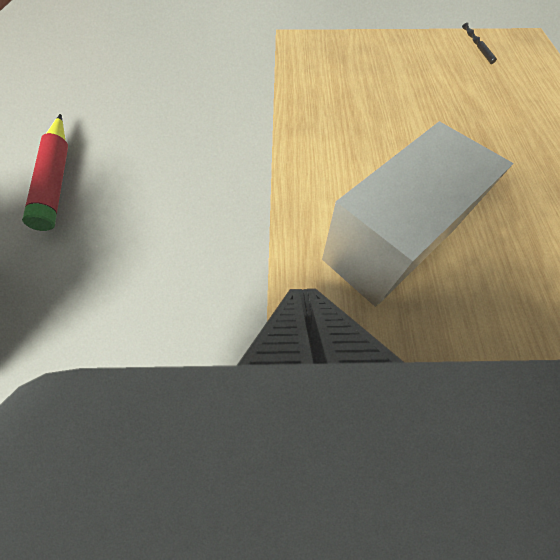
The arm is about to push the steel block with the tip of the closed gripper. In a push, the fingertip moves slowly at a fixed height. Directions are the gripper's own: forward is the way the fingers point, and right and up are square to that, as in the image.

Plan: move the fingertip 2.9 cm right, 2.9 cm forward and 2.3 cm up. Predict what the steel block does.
It slides, and turns clockwise by about 15° (seen from above).

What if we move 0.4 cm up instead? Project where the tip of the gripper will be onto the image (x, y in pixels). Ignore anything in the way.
(302, 296)
